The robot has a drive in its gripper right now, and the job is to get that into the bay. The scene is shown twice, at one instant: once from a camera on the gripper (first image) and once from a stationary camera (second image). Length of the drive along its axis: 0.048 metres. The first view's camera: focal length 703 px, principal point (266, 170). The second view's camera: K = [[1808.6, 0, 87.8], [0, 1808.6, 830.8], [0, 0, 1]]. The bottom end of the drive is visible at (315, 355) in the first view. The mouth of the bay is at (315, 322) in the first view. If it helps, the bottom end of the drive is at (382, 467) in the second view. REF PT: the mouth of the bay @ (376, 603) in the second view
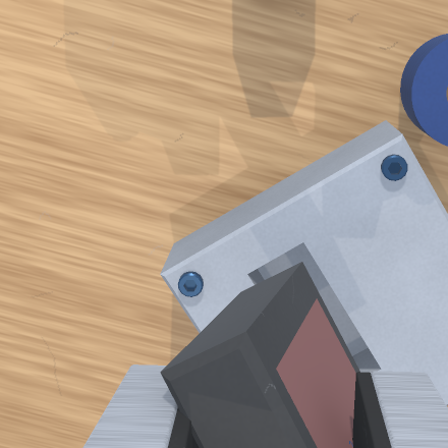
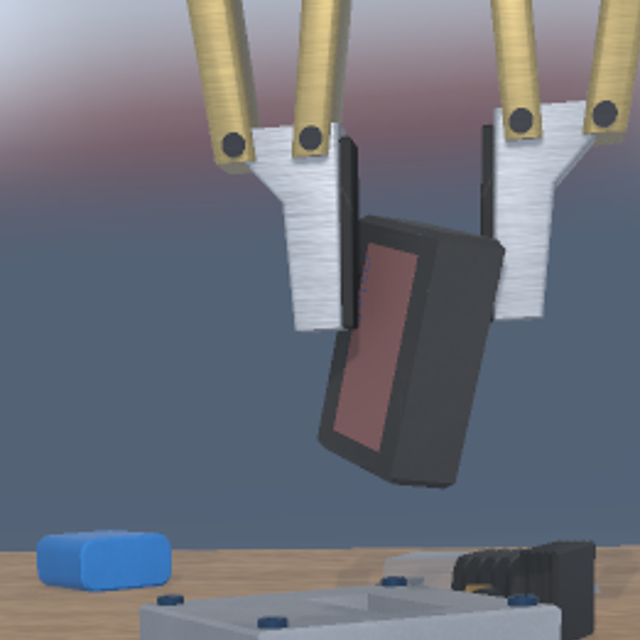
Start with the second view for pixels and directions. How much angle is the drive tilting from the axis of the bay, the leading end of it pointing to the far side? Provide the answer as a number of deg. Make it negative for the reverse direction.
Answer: +7

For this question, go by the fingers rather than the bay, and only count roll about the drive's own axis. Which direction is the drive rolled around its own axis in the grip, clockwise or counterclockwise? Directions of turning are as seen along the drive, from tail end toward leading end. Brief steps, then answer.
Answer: Across its leading end, its midline runs from (357, 465) to (406, 470)
Square in the fingers, that would run from (354, 462) to (409, 472)
So it's rolled about 30° counterclockwise
So: counterclockwise

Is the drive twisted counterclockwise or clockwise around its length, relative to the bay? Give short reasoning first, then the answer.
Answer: Across its leading end, its midline runs from (357, 465) to (406, 470)
Matched to the bay, that would run from (357, 465) to (406, 469)
So it's rolled about 2° clockwise
So: clockwise

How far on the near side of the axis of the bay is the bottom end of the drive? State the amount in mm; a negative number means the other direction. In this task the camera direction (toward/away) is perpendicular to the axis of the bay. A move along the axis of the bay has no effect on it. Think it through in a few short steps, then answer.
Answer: The second view: leading end at (382, 467), bay at (376, 603)
The first view: leading end at (315, 355), bay at (315, 322)
Let g be the gap along the axis, d the offset away from the second view's camera, and s the offset to the right in the second view
s ≈ 1.4 mm
In the second view it looks 27.5 mm out along the axis: 0.99 g + 0.11 d = 27.5
In the first view it looks 6.5 mm out along the axis: 0.41 g + 0.91 d - 0.08 s = 6.5
Solving: g = 28.4 mm, d = -5.5 mm
So: +5.5

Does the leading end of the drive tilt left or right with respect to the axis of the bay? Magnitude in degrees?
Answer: left, 12°

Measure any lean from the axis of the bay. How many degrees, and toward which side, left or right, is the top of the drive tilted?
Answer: 12 degrees, right
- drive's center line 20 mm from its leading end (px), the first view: (297, 395)
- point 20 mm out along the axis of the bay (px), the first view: (320, 360)
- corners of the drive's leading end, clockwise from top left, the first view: (252, 293), (300, 269), (379, 419), (329, 440)
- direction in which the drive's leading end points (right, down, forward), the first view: [0.22, -0.09, 0.97]
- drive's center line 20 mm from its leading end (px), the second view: (401, 369)
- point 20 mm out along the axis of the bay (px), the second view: (375, 507)
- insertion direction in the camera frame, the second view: [0.05, 0.97, 0.22]
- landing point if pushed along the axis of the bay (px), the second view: (383, 605)
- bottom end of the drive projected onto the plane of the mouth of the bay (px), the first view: (308, 301)

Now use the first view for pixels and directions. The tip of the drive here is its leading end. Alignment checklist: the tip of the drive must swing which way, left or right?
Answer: left

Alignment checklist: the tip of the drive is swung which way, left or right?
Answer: right
